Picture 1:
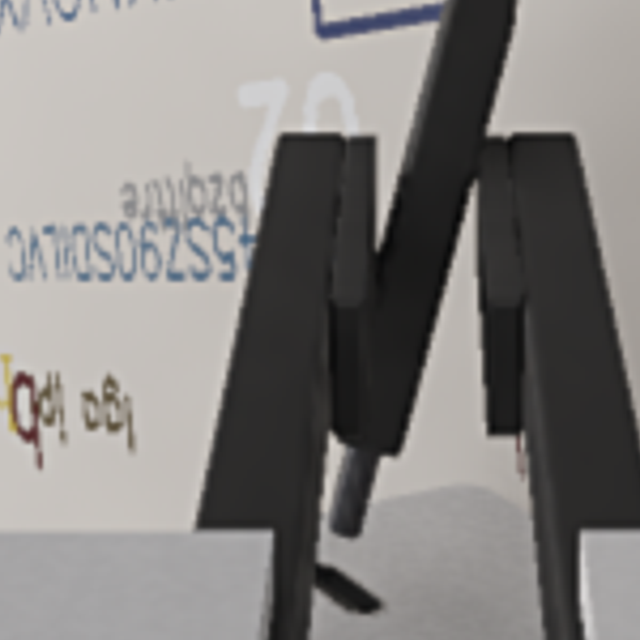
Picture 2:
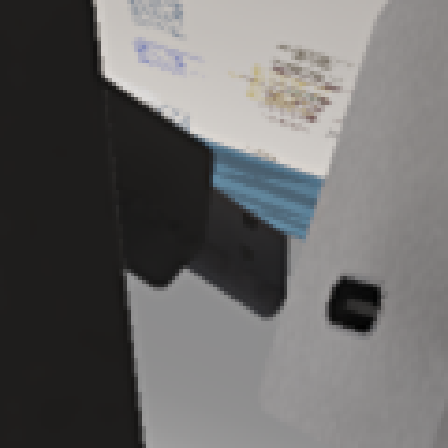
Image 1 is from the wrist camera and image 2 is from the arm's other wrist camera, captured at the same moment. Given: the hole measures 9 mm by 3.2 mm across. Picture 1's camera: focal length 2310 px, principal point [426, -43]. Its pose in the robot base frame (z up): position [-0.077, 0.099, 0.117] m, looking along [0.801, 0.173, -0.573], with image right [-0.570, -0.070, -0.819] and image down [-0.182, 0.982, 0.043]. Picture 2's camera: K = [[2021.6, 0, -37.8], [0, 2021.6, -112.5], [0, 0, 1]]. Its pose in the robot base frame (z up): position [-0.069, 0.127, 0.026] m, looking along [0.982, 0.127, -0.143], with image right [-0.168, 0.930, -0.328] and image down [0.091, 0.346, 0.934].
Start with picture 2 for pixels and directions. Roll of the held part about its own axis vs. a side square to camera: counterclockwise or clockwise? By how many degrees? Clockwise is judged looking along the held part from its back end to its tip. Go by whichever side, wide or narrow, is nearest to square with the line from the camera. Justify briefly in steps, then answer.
Across its tip, its midline runs from [267, 291] to [291, 265]
Square to the camera, that would run from [268, 295] to [289, 262]
So it's rolled about 29° clockwise
Answer: clockwise, 29 degrees

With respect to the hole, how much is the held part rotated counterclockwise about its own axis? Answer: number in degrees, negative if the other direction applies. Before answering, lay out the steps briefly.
Across its tip, its midline runs from [267, 291] to [291, 265]
Matched to the hole, that would run from [269, 295] to [289, 261]
So it's rolled about 35° clockwise
Answer: -35

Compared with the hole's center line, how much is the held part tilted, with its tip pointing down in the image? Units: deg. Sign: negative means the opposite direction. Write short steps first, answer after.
Tip at [279, 278]
10 mm back along its center line: [151, 194]
If it were straight, that would be at [136, 227]
The difference has a component of 36.8 px up in the image
At about 15.84 px/mm, that's 36.8 / 15.84 = 2.3 mm
Its back end leans asin(2.3 / 10) = 13° that way, so its tip points down in the image
Answer: +13

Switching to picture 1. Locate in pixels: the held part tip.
[344, 522]

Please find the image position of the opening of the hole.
[340, 589]

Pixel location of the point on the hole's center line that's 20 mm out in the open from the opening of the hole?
[357, 335]

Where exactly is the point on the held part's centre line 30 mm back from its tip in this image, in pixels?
[446, 136]

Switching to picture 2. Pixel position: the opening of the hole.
[354, 304]

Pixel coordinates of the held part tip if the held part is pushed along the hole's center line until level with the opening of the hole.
[353, 304]

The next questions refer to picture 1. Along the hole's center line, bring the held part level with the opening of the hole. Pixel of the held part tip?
[339, 588]
